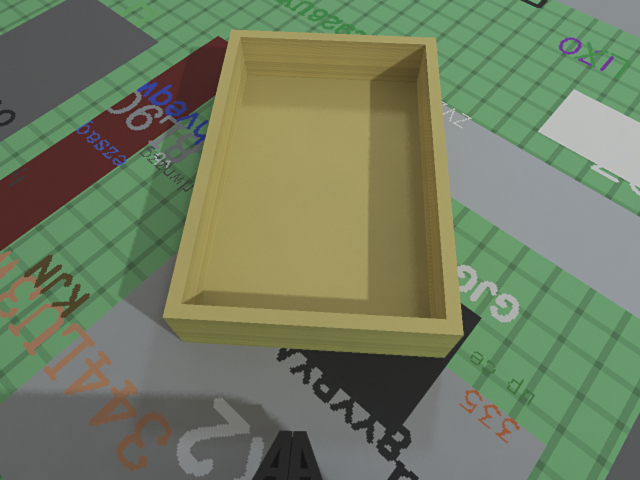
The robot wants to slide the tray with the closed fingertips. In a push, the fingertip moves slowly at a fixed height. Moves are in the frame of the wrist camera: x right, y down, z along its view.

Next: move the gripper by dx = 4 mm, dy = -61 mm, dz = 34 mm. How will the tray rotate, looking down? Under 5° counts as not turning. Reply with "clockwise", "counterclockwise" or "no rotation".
no rotation
